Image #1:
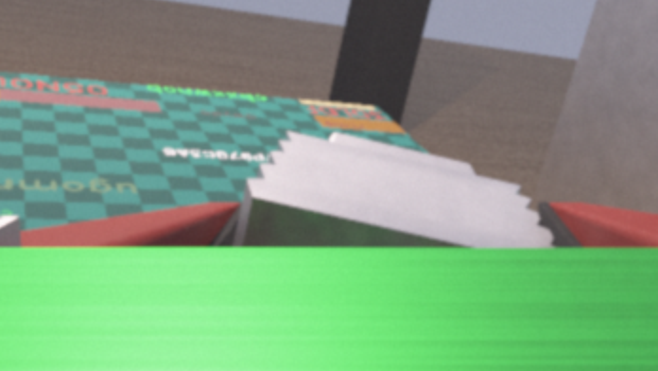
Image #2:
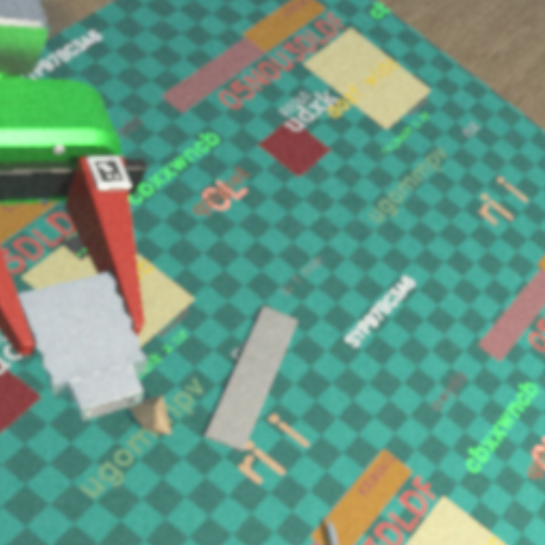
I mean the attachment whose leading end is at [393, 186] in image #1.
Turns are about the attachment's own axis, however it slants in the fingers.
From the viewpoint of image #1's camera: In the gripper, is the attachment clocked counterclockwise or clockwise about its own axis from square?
Clockwise

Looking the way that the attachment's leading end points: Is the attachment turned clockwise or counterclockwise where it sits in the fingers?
Clockwise

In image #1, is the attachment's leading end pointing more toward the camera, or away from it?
Away
